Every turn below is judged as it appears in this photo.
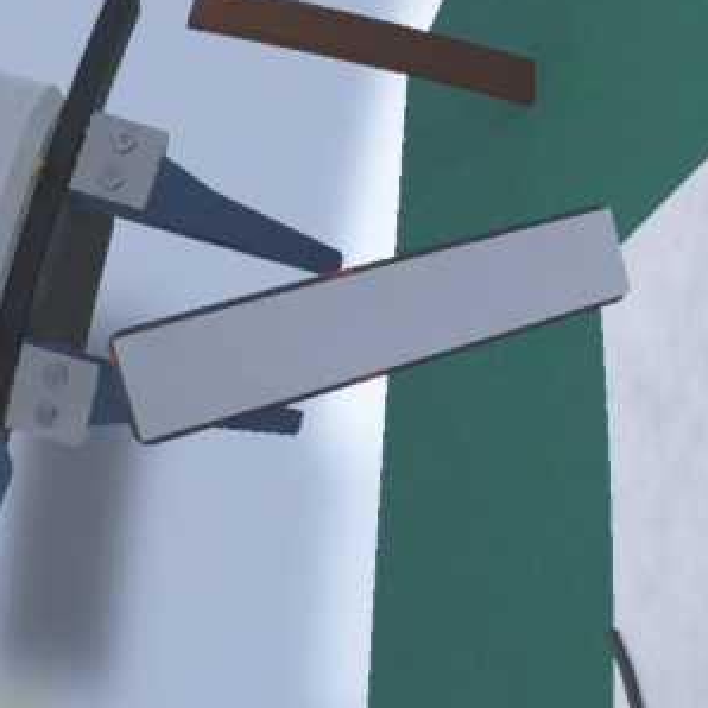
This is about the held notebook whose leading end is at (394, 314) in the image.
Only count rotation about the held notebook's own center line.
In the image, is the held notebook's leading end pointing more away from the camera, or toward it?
toward
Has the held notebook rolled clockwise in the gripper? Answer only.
no
